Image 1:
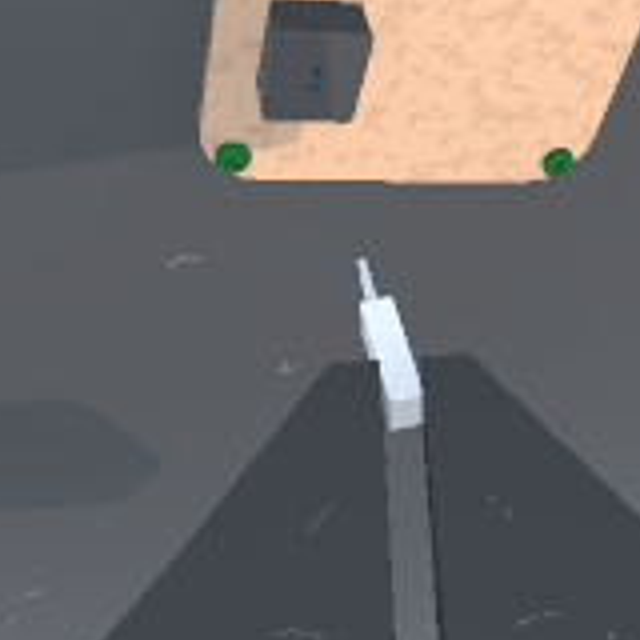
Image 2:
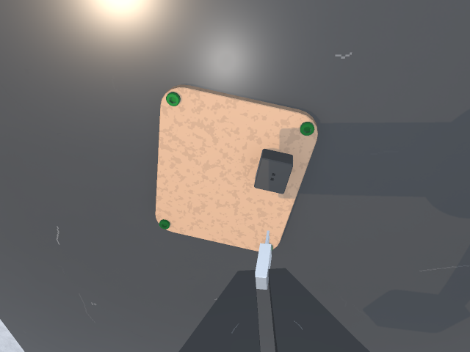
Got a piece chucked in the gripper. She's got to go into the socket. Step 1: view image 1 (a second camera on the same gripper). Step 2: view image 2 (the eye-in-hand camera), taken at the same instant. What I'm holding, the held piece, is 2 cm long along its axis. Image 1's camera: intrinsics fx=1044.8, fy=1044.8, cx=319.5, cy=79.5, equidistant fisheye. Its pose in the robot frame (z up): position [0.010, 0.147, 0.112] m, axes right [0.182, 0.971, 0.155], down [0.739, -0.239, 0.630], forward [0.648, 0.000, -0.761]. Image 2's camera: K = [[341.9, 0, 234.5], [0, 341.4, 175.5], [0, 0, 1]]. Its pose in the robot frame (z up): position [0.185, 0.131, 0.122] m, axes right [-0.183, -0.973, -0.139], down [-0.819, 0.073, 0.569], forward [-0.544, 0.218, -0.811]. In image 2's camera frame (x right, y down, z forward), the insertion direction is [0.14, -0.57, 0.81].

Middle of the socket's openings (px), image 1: [317, 80]
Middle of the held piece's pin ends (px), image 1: [361, 268]
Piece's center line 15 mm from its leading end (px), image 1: [394, 372]
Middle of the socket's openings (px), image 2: [272, 177]
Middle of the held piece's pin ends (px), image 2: [268, 234]
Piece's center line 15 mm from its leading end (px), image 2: [263, 269]
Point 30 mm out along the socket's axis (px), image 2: [268, 225]
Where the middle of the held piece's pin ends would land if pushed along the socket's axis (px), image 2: [273, 177]
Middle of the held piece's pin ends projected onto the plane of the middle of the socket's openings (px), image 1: [316, 80]
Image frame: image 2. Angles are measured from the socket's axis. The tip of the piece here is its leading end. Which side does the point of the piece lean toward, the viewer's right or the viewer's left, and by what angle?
The viewer's right, 2.6°
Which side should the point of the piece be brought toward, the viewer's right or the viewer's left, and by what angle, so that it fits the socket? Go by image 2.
The viewer's left, 2.6°
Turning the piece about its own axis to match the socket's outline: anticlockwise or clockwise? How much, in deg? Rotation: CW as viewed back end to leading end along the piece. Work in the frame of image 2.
Can't tell exactly from this view: somewhere between 23.0° clockwise and 14.0° anticlockwise. I'd look again from closer, or from another side.
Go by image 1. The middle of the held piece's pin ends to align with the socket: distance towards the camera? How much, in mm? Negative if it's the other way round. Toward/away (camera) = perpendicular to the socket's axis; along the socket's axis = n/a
0.0
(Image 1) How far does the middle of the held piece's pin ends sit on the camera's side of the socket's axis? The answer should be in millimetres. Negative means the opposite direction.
0.0
